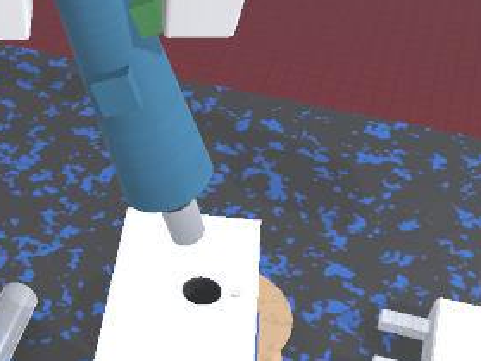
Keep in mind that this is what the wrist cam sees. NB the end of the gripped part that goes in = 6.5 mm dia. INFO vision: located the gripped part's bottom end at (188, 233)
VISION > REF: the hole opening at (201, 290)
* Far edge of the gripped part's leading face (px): (190, 221)
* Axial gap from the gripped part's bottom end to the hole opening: 15.6 mm
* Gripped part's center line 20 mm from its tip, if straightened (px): (198, 140)
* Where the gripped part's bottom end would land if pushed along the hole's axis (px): (182, 293)
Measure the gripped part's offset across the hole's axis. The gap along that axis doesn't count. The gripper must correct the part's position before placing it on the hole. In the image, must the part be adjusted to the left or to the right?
To the right
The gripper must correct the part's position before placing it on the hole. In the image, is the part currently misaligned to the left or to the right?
To the left
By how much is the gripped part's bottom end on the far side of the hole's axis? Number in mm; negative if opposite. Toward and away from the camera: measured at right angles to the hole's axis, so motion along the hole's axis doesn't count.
-1.3
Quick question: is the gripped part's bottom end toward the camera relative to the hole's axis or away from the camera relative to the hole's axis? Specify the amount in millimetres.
1.3 mm toward
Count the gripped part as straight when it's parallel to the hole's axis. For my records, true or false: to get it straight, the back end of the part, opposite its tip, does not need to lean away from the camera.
False
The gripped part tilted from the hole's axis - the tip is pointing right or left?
Right
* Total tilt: 20°
